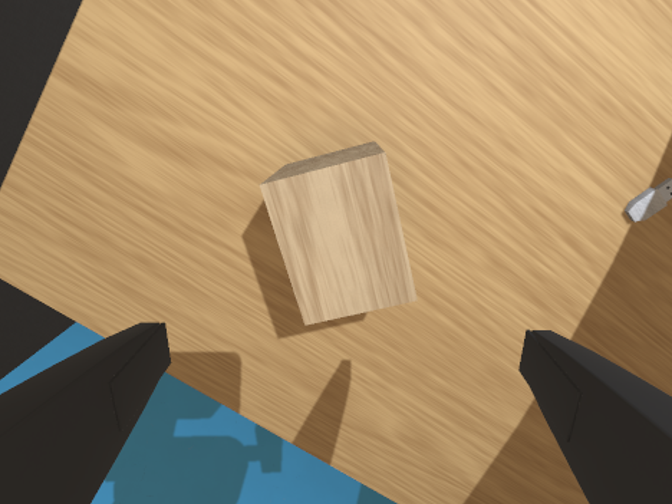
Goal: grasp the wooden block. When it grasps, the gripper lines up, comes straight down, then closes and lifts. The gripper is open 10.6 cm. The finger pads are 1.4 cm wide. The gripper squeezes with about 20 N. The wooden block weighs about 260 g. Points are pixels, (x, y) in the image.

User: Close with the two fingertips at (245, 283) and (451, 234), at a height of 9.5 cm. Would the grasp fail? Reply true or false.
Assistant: true
